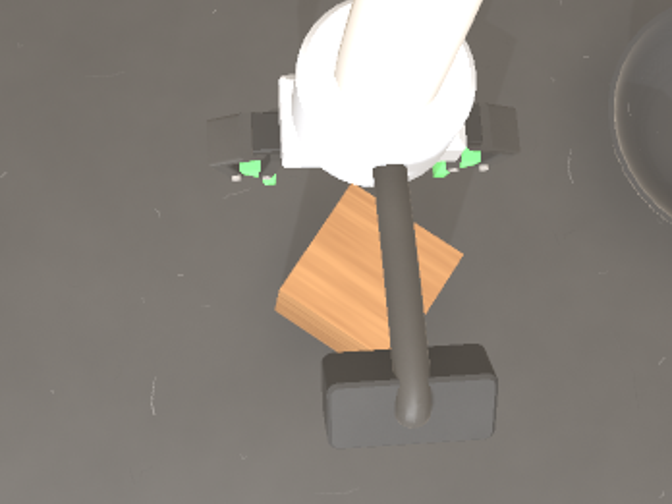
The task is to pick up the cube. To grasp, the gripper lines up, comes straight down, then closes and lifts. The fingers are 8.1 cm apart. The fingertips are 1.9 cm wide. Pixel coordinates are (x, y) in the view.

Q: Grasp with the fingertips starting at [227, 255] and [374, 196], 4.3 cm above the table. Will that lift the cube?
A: No.
